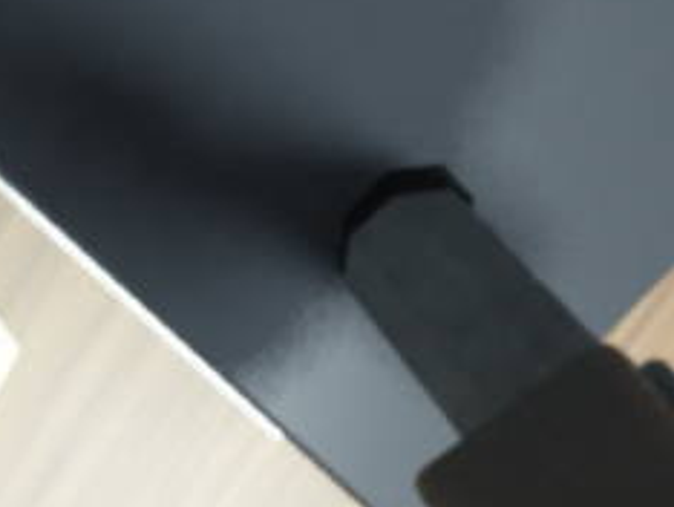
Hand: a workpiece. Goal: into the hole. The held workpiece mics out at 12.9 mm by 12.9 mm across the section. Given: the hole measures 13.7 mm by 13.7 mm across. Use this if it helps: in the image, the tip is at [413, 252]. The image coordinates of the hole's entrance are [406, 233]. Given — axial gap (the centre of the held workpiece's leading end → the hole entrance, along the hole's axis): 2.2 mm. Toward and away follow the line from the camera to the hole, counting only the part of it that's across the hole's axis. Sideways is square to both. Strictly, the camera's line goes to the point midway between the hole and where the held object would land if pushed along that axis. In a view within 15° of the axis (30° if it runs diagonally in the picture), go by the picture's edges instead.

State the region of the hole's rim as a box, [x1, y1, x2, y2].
[338, 164, 473, 301]

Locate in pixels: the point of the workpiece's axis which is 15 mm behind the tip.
[503, 356]

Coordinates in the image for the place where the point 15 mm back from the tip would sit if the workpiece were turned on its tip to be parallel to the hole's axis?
[522, 334]

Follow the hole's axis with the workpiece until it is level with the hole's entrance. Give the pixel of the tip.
[399, 241]

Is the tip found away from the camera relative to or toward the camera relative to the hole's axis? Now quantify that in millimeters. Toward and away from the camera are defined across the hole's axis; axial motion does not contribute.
0 mm

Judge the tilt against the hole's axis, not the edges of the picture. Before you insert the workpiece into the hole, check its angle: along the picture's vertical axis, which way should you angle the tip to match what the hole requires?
Down
